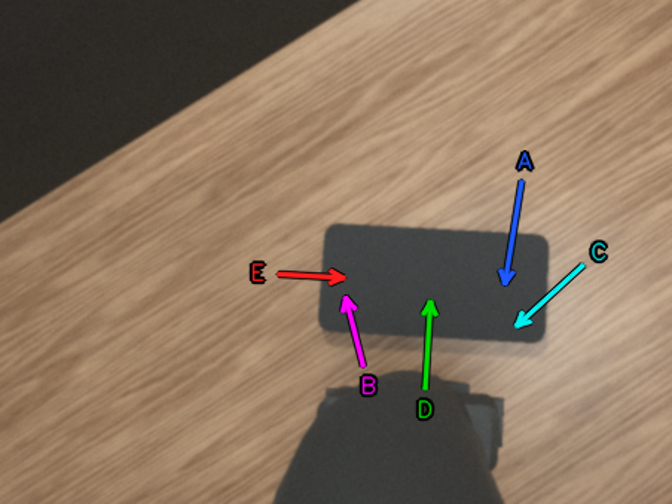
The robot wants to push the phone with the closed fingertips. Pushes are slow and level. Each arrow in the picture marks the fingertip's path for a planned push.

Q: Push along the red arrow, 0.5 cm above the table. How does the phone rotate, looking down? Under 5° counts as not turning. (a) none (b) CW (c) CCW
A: a
